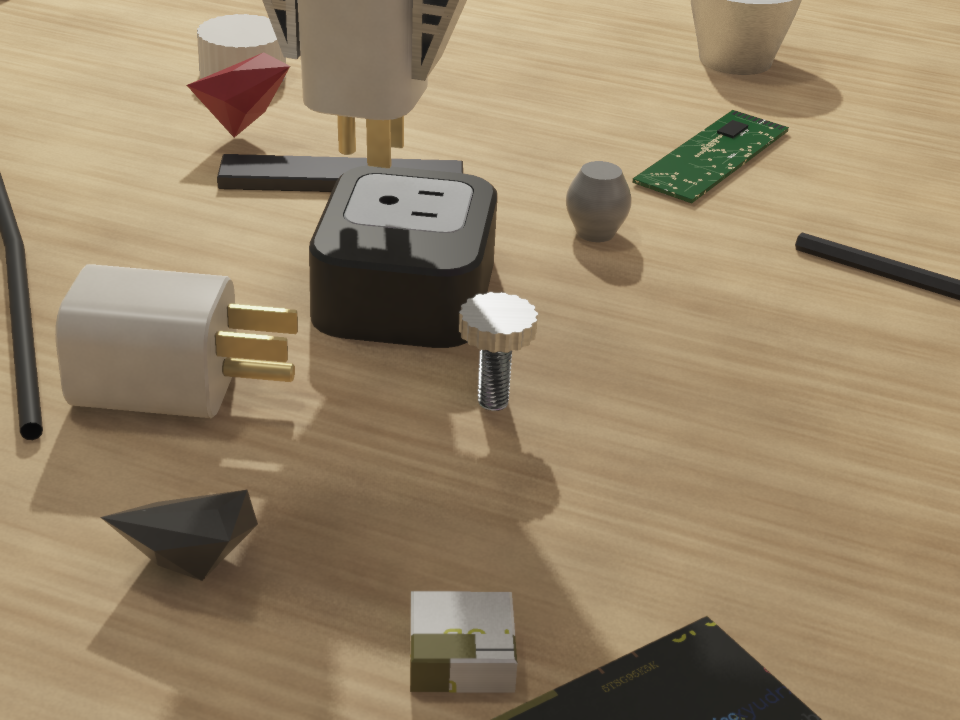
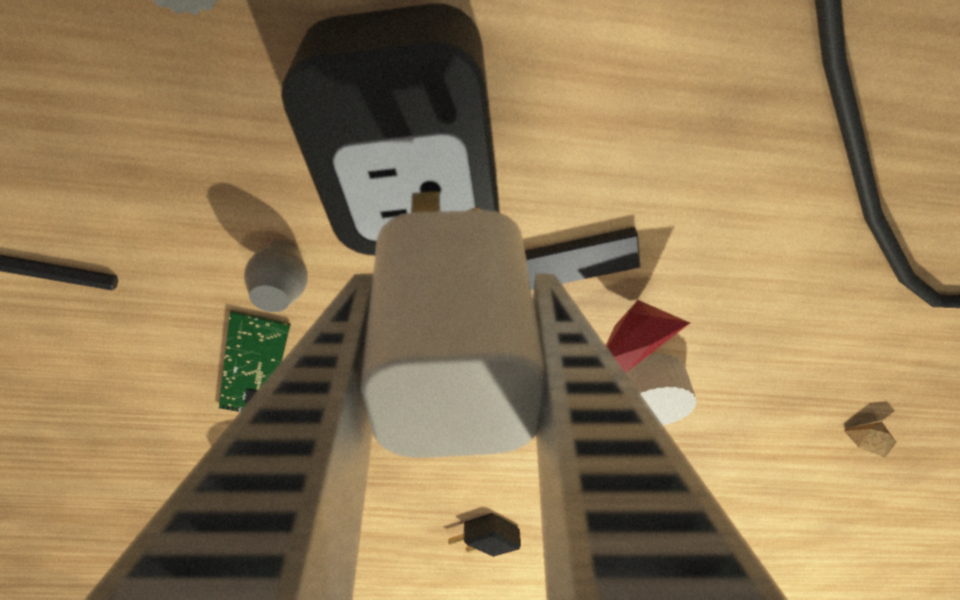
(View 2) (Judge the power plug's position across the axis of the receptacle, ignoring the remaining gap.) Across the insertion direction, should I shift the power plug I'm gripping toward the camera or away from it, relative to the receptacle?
I should shift it away from the camera.

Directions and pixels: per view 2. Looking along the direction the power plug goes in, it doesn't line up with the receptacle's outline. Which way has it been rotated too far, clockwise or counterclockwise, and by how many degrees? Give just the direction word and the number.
clockwise 6.6

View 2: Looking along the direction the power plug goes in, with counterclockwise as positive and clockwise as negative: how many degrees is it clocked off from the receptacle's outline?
-6.6°

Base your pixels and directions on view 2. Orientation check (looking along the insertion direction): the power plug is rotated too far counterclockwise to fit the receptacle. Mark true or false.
False

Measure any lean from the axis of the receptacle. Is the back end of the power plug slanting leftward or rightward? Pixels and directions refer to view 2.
It slants rightward.

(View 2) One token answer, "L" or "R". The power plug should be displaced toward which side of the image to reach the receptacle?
L
